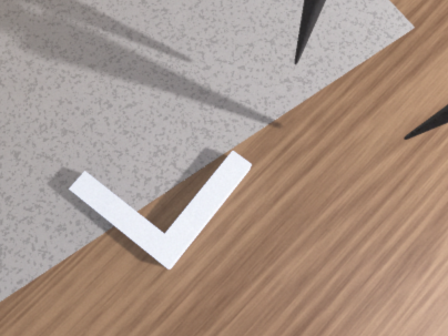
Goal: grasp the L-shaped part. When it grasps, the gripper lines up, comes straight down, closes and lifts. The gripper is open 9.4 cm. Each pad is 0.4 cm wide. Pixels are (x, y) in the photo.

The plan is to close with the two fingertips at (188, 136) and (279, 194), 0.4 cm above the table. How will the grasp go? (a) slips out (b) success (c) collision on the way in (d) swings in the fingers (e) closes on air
b
